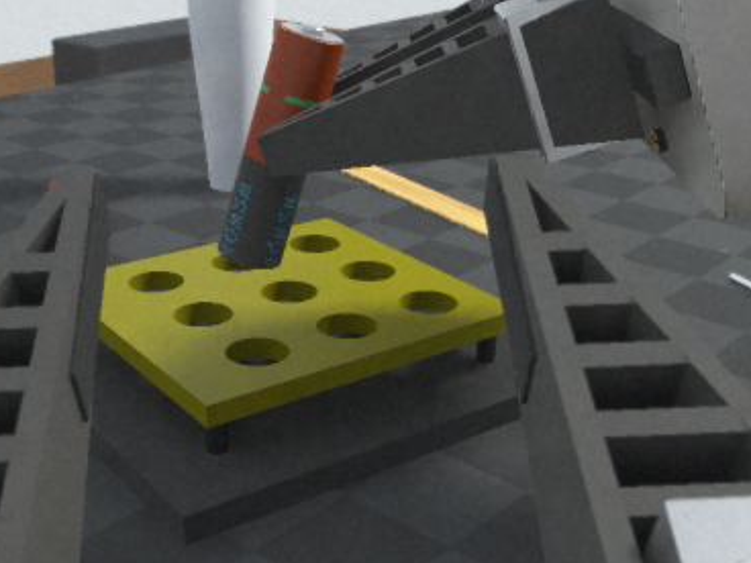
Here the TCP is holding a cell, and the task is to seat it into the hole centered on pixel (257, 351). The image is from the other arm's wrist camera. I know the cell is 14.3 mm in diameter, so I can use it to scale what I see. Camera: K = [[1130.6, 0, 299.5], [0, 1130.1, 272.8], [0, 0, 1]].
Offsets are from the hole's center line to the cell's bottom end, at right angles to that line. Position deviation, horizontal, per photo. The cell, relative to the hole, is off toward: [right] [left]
Left

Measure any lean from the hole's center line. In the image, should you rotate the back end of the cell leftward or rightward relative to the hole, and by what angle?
Leftward, 16°

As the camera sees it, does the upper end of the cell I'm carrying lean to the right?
Yes

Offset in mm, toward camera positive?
10 mm

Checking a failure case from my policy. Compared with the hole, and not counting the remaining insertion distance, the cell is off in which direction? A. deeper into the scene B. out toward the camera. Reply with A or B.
B

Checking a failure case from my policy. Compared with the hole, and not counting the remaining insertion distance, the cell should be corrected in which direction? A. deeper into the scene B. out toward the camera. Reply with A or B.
A
